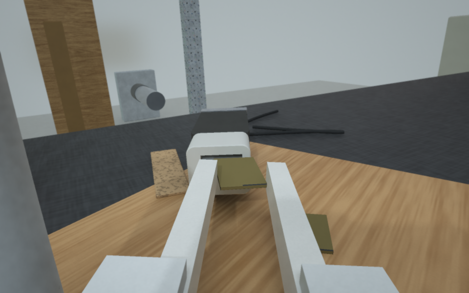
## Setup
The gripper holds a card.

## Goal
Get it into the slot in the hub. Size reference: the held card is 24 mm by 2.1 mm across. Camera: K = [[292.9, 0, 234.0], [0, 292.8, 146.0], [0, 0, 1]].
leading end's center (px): [233, 159]
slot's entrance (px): [221, 157]
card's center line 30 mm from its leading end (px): [243, 185]
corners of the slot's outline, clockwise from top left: [200, 155], [242, 154], [242, 159], [200, 160]
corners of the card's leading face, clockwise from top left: [213, 158], [253, 156], [252, 160], [213, 161]
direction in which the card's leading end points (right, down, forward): [-0.17, -0.40, 0.90]
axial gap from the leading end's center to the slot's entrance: 2 mm
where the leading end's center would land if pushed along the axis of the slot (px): [233, 157]

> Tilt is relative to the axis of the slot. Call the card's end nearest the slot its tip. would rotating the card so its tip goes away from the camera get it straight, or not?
yes

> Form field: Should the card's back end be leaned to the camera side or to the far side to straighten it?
The back end should be leaned 4° to the camera side.

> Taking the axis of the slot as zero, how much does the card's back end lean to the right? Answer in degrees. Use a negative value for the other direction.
11

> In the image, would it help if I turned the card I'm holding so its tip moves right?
Yes

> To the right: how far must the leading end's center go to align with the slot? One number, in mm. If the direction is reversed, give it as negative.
-7

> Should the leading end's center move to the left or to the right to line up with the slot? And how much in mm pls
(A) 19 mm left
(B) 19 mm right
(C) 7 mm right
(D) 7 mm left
D

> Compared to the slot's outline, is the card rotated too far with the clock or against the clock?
with

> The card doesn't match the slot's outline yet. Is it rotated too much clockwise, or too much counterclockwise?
It's rotated too much clockwise.
